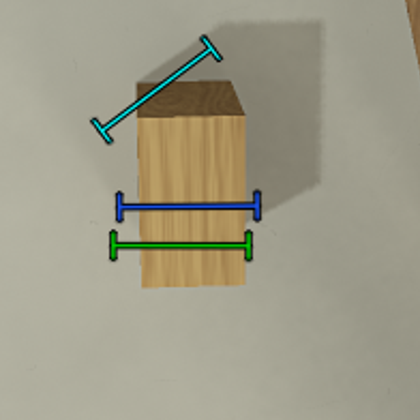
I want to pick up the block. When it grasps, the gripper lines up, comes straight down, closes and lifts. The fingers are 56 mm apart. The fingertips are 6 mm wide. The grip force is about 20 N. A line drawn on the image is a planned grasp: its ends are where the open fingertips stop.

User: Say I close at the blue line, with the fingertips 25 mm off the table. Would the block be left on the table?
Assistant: No.
